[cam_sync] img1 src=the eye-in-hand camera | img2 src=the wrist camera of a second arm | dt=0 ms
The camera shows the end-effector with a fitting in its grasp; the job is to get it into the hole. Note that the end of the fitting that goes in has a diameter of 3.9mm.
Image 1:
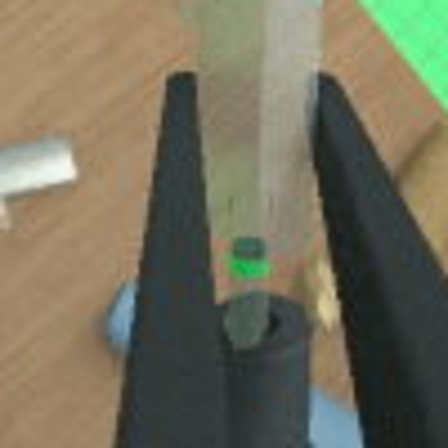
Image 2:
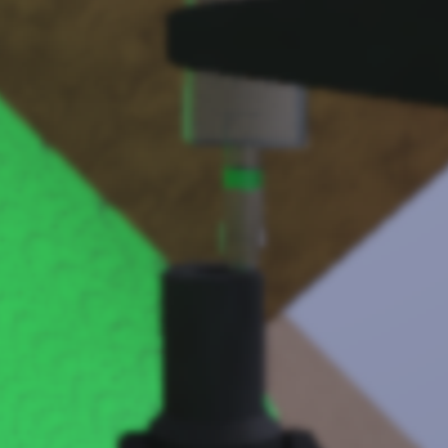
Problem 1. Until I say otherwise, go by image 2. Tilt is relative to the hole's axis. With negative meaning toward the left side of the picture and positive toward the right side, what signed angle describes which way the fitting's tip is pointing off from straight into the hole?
-3°
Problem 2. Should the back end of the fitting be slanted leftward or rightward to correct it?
It should be slanted leftward.
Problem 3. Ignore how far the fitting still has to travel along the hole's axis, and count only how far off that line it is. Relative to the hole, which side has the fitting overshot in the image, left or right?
Right
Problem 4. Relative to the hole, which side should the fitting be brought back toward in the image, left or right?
Left
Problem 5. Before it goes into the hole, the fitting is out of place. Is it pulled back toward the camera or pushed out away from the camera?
Pulled back
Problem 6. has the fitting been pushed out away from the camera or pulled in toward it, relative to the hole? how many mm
pulled in toward the camera, 3.4 mm
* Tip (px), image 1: [245, 342]
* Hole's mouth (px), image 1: [260, 321]
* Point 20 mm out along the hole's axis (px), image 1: [266, 131]
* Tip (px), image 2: [241, 269]
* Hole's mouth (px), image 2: [211, 269]
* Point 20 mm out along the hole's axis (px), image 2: [207, 72]
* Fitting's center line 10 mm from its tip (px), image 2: [243, 167]
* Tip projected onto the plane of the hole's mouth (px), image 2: [241, 275]
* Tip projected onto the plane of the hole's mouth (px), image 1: [245, 348]
